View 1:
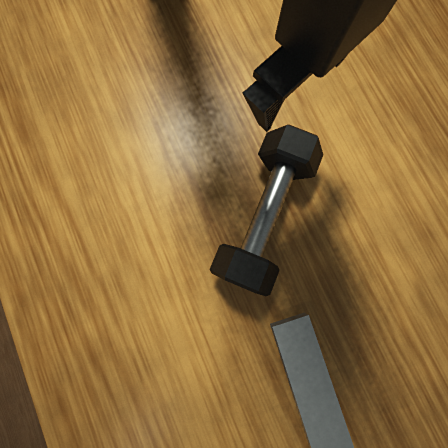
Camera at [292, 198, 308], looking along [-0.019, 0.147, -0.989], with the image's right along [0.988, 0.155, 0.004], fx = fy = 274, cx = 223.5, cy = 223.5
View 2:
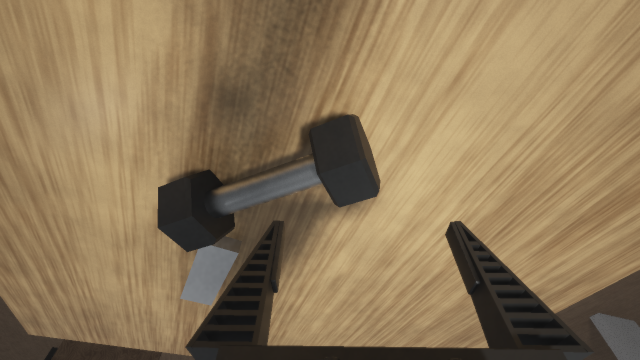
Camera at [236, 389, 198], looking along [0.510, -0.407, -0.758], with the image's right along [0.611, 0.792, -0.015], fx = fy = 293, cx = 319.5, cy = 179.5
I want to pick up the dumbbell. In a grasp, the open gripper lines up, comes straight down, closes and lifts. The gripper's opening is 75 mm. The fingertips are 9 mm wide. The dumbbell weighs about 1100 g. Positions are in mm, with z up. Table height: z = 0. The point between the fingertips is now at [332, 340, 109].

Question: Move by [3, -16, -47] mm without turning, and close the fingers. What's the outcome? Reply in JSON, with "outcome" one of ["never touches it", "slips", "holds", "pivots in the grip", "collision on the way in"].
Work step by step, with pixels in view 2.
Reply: Open fingertips: [277, 180] and [399, 180]
Their height above the table: 62 mm
Way in: clear.
Between the pads: nothing. They close 5 mm short of it.
Answer: {"outcome": "never touches it"}
